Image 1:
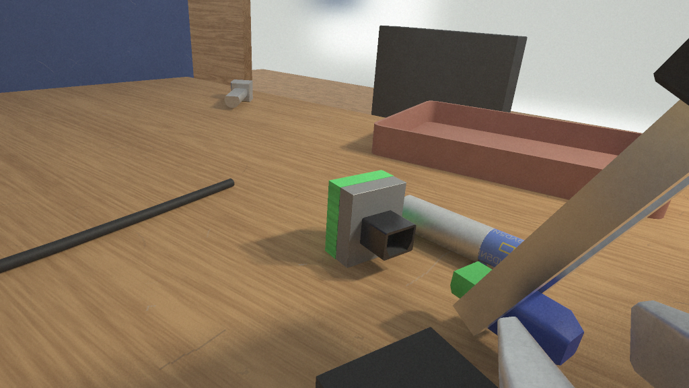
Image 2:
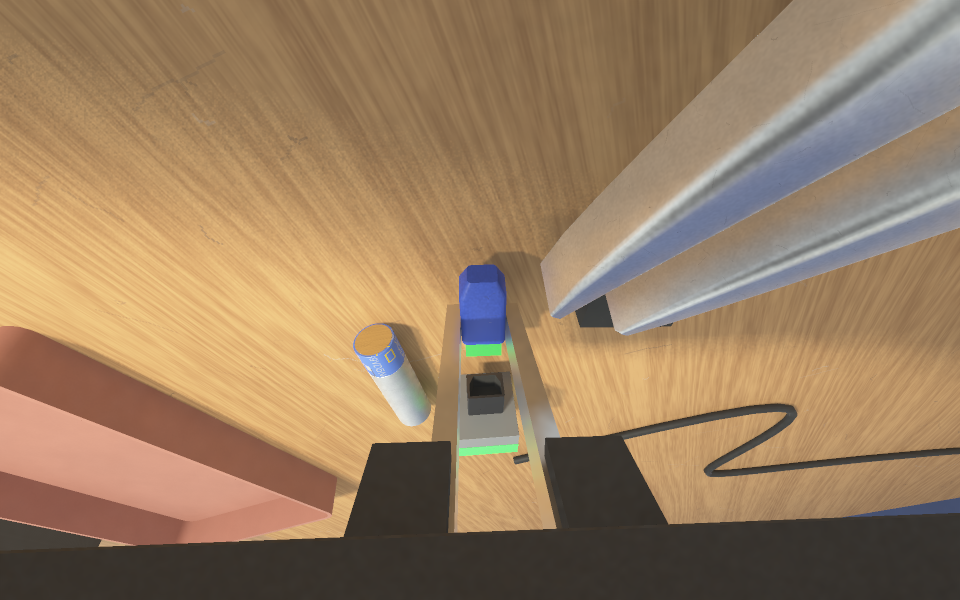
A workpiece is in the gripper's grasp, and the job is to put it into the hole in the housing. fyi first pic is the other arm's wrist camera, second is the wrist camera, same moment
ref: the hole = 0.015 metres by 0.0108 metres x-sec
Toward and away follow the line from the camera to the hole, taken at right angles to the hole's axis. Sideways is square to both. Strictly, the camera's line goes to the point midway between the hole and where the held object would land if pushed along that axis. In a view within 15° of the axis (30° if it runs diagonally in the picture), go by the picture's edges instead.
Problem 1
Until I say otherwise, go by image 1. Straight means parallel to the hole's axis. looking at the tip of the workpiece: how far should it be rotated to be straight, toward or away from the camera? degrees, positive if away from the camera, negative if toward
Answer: +2°
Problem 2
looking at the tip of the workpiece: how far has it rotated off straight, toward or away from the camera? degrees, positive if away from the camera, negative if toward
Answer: -2°
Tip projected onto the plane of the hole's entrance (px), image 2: (482, 387)
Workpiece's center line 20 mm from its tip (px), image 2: (482, 314)
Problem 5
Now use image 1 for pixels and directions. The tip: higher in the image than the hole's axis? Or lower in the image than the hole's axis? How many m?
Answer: 0.002 m higher
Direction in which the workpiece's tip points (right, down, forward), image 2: [0.01, 0.70, 0.72]
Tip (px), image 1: (462, 277)
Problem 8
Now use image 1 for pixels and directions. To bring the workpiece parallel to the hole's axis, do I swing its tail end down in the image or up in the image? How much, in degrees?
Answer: 1° up
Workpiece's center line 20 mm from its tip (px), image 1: (510, 308)
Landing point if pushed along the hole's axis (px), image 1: (402, 239)
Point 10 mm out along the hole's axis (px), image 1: (416, 253)
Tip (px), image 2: (483, 346)
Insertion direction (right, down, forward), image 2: [-0.01, 0.68, 0.73]
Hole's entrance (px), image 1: (399, 242)
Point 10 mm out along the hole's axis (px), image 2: (485, 373)
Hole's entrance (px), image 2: (485, 385)
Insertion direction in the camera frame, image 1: [-0.59, -0.36, 0.73]
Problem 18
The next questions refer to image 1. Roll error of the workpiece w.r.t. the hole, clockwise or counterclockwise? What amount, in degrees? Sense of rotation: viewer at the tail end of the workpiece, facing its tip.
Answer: 2° clockwise
